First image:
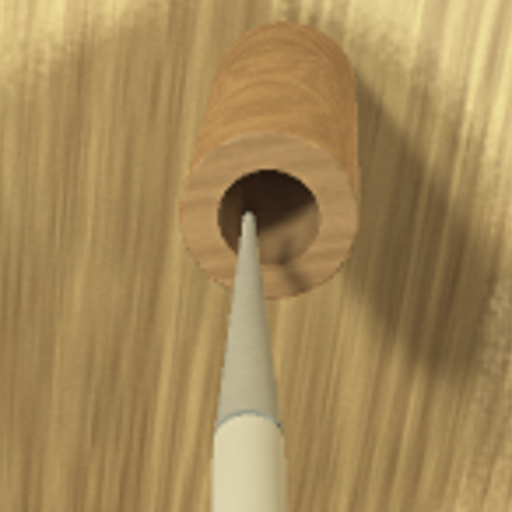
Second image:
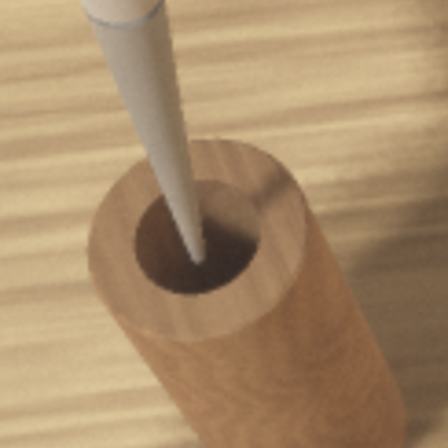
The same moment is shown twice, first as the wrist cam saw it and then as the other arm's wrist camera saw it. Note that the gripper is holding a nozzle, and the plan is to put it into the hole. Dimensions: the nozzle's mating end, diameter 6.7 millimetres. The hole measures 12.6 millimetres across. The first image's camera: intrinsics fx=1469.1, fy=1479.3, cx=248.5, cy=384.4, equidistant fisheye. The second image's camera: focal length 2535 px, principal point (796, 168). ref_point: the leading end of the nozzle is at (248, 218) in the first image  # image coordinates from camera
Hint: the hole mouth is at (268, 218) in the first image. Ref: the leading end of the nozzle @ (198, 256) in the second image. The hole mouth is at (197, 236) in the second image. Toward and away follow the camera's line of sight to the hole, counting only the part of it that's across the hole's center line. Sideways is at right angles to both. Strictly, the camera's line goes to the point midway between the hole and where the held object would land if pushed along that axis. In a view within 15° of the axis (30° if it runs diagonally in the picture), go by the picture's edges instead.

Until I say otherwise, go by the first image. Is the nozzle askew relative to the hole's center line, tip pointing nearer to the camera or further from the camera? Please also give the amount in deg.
Nearer, 6°
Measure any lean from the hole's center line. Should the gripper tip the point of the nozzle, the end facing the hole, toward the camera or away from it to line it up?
Away from it
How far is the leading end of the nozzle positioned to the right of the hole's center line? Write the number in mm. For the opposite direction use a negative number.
-2
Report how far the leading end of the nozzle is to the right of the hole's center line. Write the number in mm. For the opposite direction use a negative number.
-2
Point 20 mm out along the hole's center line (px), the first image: (260, 286)
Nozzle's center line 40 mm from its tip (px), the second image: (131, 24)
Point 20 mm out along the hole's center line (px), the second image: (142, 144)
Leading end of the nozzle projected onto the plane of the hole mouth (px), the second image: (199, 258)
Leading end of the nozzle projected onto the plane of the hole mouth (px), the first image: (249, 216)
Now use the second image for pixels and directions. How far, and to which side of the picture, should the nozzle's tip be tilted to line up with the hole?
7° to the right
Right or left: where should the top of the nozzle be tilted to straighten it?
left
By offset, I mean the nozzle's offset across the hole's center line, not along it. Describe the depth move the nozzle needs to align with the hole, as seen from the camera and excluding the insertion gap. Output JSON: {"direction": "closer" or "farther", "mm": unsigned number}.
{"direction": "farther", "mm": 2}
